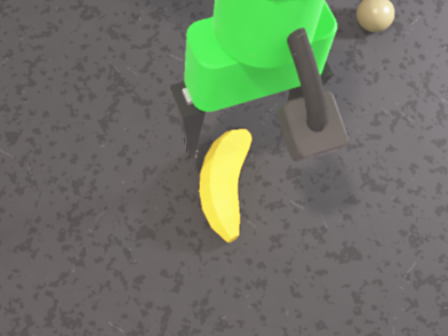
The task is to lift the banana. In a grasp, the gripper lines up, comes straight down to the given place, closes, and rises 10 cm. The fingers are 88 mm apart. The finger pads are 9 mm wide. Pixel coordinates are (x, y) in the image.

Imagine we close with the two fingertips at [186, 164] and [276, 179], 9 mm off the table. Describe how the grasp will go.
It's held firmly, and lifts cleanly.
